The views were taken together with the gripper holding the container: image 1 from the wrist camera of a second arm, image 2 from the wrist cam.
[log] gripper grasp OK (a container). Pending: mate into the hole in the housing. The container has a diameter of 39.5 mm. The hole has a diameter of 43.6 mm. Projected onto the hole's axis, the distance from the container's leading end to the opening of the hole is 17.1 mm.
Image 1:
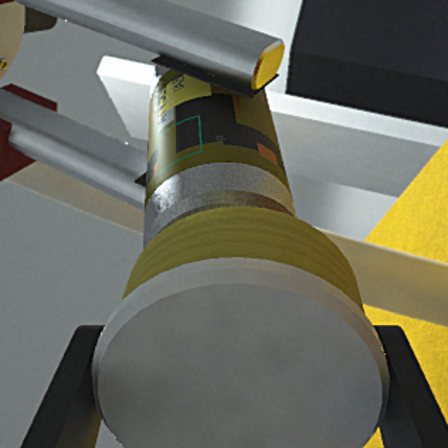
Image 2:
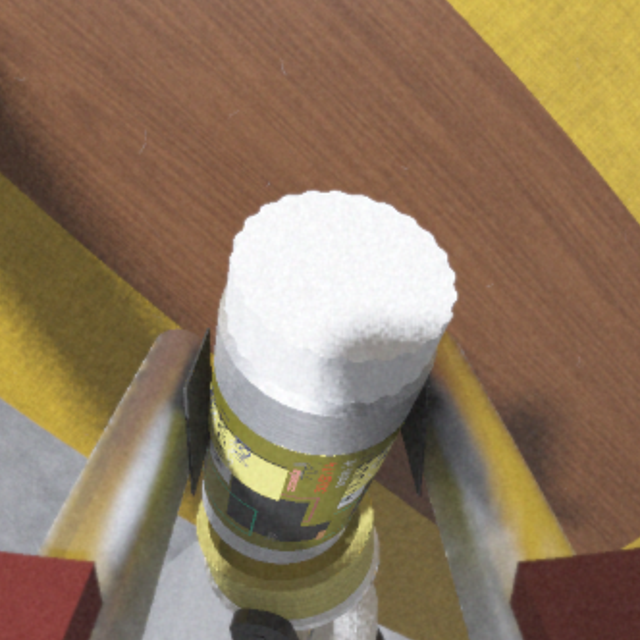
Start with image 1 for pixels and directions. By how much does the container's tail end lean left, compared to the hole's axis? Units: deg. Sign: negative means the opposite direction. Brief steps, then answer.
Leading end at (223, 252)
50 mm back along its center line: (211, 127)
If it were straight, that would be at (232, 162)
The difference has a component of 23.2 px left
At about 3.05 px/mm, that's 23.2 / 3.05 = 7.6 mm
Its tail end leans asin(7.6 / 50) = 9° that way, so its leading end points right
So: 9
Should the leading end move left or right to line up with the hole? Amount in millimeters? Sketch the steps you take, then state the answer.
Leading end at (223, 252), hole at (242, 305)
Gap along the axis ≈ 17.1 mm
Pushed straight in, it lands at (218, 299)
Its miss has a component of 24.5 px left
Scale that way ≈ 4.57 px/mm
Offset = 24.5 / 4.57 = 5.4 mm
So: 5.4 mm right
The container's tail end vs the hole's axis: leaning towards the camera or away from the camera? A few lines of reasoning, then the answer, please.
Leading end at (223, 252)
50 mm back along its center line: (211, 127)
If it were straight, that would be at (232, 162)
The difference has a component of 37.0 px towards the camera
At about 2.77 px/mm, that's 37.0 / 2.77 = 13.4 mm
Its tail end leans asin(13.4 / 50) = 16° that way, so its leading end points away from the camera
So: towards
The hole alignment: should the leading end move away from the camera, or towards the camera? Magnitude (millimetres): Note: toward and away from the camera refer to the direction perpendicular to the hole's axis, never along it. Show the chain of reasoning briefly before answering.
Image 1: leading end at (223, 252), hole at (242, 305)
Image 2: leading end at (277, 495), hole at (283, 514)
Let g be the gap along the axis, d the offset away from image 1's camera, and s the offset to the right in image 1
s ≈ -5.4 mm
In image 1 it looks 12.2 mm out along the axis: 0.65 g - 0.76 d - 0.02 s = 12.2
In image 2 it looks -0.6 mm across the axis (right is positive): -0.95 d + 0.32 s = -0.6
Solving: g = 17.2 mm, d = -1.2 mm
So: 1.2 mm away
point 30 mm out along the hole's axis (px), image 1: (245, 228)
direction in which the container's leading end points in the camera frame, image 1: [0.10, 0.60, -0.79]
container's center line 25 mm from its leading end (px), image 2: (290, 452)
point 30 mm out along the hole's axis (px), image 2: (270, 449)
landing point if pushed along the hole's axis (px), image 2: (284, 530)
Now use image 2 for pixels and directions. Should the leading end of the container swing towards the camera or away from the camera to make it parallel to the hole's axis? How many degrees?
14° towards
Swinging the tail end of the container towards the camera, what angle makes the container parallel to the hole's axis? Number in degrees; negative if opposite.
-14
